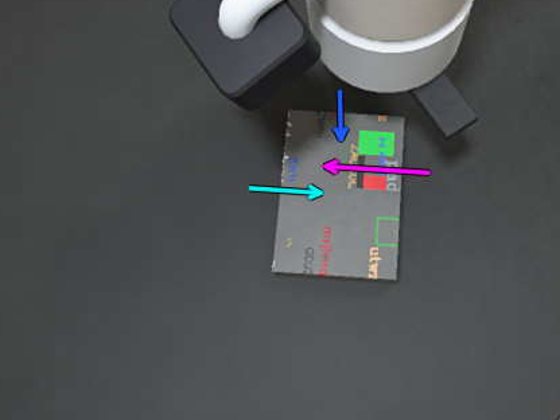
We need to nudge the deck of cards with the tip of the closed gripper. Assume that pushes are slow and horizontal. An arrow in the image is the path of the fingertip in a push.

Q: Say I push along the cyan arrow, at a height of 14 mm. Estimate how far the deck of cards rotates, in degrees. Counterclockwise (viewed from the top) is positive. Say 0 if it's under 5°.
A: 0
